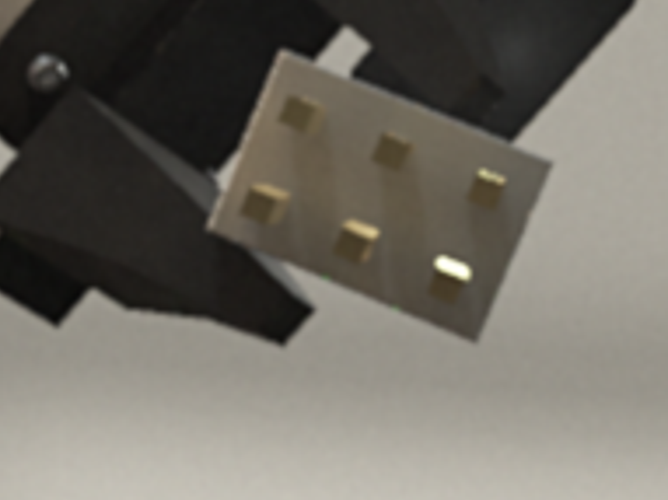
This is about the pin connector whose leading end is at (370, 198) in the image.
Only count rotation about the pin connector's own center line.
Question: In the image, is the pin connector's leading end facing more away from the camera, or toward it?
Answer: toward
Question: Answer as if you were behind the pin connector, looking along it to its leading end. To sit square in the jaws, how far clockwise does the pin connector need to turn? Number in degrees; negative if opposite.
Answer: -18.3
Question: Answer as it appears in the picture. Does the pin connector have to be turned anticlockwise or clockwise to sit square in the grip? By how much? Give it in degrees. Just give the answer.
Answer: clockwise, 18.3°
